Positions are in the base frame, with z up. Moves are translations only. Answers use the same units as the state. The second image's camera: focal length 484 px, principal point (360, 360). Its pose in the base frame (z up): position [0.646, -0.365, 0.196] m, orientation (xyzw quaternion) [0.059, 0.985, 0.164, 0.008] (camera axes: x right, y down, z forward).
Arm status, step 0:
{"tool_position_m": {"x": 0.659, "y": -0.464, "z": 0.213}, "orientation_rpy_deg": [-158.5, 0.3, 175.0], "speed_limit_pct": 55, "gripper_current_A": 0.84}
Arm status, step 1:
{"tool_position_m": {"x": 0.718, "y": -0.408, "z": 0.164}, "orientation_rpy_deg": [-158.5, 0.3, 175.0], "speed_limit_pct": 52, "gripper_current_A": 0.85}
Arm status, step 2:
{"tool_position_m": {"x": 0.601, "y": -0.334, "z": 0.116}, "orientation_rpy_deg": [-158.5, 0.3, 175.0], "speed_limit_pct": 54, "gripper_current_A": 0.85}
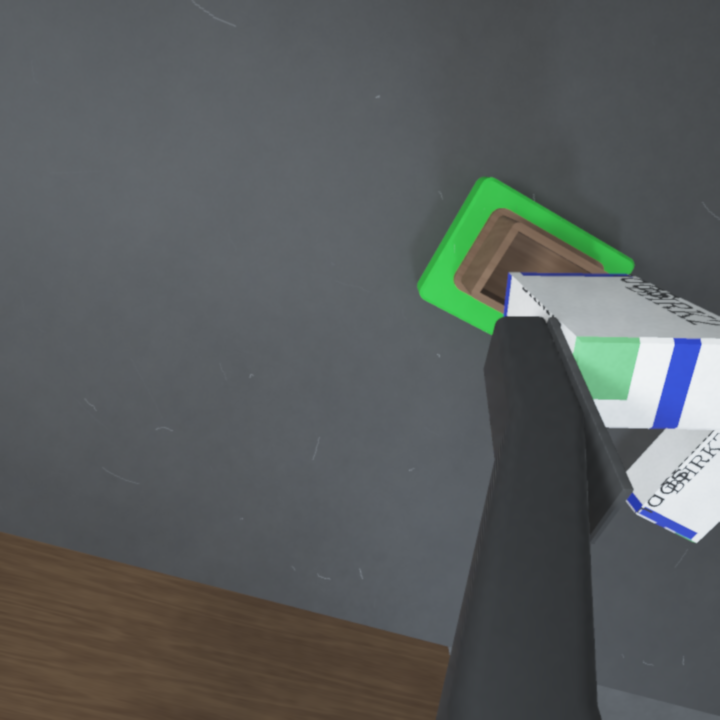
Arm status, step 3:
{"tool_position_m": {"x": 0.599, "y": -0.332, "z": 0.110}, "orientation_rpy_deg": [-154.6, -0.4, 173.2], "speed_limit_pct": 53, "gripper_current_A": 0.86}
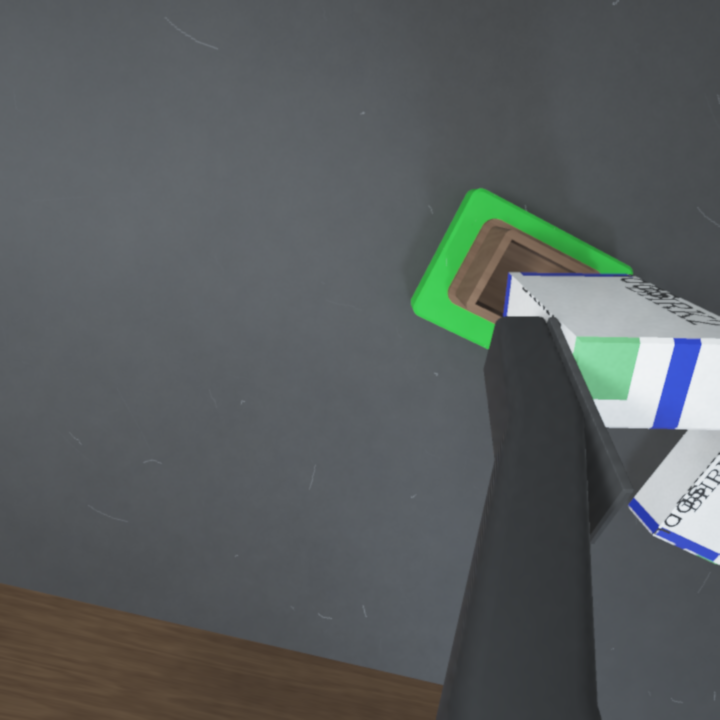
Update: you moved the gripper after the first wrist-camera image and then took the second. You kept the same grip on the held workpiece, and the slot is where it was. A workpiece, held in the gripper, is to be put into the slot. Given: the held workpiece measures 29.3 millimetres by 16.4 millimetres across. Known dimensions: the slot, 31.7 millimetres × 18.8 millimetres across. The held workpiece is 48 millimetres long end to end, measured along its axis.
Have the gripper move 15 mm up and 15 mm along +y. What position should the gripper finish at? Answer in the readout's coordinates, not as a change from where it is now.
{"x": 0.599, "y": -0.317, "z": 0.125}
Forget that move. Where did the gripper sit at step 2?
{"x": 0.601, "y": -0.334, "z": 0.116}
